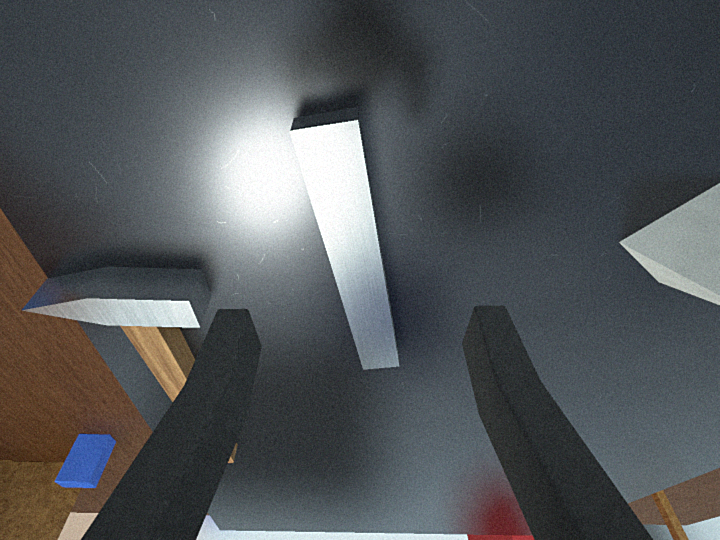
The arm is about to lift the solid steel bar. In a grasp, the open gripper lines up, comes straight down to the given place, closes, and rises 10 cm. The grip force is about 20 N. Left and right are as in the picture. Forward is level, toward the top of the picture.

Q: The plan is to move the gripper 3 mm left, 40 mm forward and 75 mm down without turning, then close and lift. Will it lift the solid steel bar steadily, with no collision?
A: No.

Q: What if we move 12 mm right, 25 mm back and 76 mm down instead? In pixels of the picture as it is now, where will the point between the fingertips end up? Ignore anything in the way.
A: (385, 231)

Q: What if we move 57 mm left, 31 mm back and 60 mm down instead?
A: (239, 262)

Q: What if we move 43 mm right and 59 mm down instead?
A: (465, 209)

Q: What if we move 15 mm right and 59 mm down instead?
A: (395, 209)

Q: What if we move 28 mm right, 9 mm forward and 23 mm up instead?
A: (480, 384)

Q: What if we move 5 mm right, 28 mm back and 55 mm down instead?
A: (371, 265)

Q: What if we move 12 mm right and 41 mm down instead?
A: (391, 238)

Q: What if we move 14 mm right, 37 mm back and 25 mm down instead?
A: (393, 331)
